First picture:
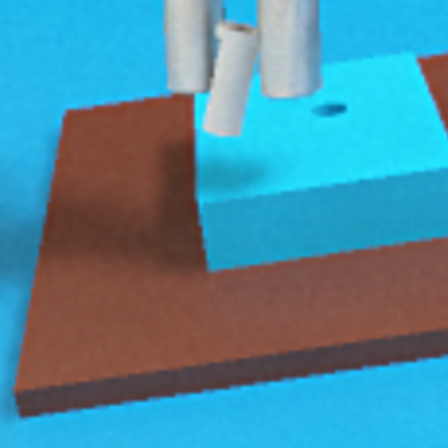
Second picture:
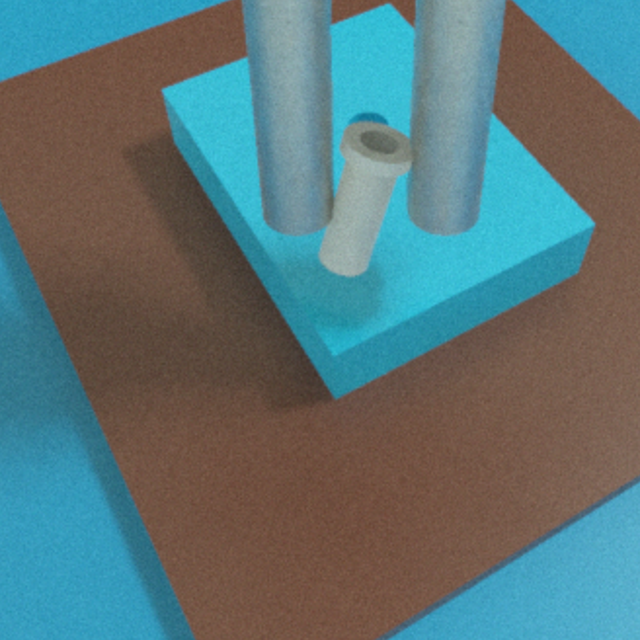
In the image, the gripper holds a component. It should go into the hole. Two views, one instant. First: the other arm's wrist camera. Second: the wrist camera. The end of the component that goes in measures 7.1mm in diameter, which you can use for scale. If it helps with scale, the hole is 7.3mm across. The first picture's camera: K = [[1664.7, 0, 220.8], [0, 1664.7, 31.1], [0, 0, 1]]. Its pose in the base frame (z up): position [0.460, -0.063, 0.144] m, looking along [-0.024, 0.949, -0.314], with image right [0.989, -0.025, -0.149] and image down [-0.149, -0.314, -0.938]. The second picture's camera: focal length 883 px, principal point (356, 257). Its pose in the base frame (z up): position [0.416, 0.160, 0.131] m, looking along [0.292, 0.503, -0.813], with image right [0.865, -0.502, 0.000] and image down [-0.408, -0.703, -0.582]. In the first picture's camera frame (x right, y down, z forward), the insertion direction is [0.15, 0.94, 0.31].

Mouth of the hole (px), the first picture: (329, 109)
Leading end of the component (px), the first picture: (221, 131)
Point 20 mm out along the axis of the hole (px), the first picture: (316, 17)
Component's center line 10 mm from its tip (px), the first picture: (232, 79)
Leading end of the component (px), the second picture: (343, 259)
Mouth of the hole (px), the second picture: (368, 126)
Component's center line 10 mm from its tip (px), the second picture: (361, 202)
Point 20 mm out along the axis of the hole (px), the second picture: (369, 36)
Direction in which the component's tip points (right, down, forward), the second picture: [-0.24, 0.76, 0.60]
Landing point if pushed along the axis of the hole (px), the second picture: (344, 299)
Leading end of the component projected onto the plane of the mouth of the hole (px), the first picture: (230, 182)

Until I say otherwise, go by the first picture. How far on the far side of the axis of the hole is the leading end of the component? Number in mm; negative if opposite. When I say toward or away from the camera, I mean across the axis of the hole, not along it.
-29.1

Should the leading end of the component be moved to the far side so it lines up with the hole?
Yes

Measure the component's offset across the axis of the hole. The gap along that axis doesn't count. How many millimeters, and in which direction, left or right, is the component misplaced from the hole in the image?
21.3 mm, left

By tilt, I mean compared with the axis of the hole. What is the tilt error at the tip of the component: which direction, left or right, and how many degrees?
Left, 20°

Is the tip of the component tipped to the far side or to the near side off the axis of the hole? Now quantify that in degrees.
7 deg to the near side

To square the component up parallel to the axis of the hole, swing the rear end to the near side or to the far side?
Near side

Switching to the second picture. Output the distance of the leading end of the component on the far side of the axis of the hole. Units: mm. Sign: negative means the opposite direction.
-35.9

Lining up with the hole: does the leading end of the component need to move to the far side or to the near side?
Far side

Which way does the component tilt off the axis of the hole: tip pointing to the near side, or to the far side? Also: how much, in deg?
16 deg to the near side

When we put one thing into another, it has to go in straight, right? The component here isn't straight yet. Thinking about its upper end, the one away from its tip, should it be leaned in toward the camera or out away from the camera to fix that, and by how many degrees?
In toward the camera, 16 degrees.
